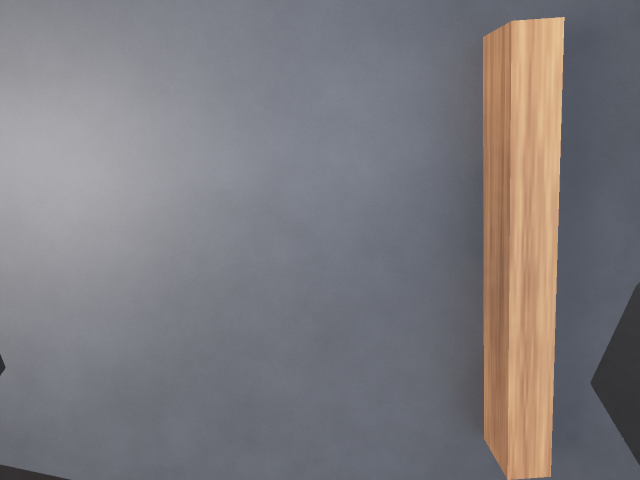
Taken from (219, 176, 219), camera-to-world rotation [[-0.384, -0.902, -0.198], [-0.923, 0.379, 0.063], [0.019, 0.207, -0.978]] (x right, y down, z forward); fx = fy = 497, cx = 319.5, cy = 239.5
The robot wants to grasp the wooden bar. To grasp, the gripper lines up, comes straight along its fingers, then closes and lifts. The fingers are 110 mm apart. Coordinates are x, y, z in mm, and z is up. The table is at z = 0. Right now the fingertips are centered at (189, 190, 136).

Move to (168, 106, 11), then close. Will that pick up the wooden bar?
Yes.

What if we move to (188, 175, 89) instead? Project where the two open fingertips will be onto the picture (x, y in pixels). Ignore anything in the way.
(152, 237) and (560, 250)

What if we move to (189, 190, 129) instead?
(14, 302) and (586, 319)
